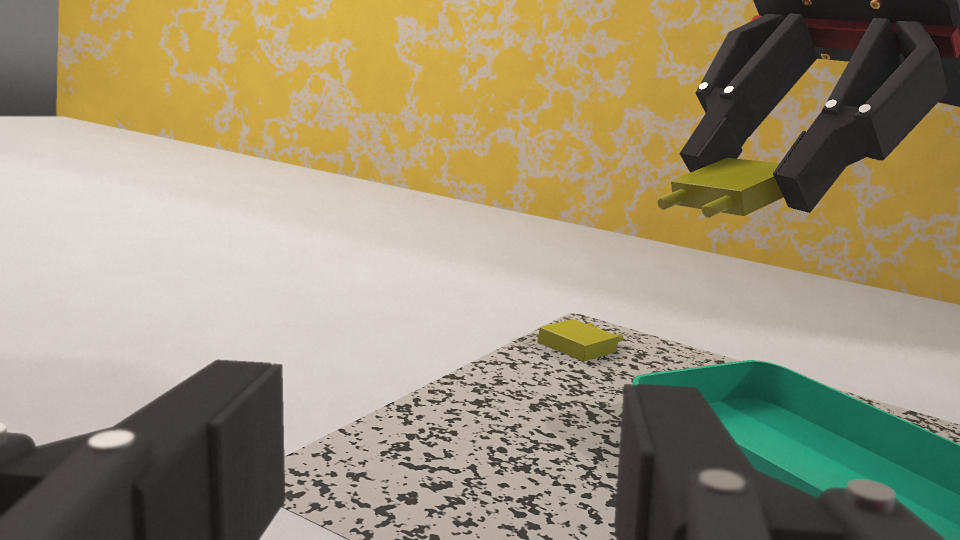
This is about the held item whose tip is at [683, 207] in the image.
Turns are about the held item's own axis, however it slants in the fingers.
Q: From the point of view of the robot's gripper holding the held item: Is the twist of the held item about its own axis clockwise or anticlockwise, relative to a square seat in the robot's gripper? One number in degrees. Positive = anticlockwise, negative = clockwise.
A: -6

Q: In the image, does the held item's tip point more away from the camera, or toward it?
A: Toward

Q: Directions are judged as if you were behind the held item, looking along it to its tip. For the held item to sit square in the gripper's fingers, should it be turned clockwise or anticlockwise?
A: Anticlockwise

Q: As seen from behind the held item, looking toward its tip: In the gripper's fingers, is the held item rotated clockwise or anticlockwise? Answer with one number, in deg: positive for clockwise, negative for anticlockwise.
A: 6
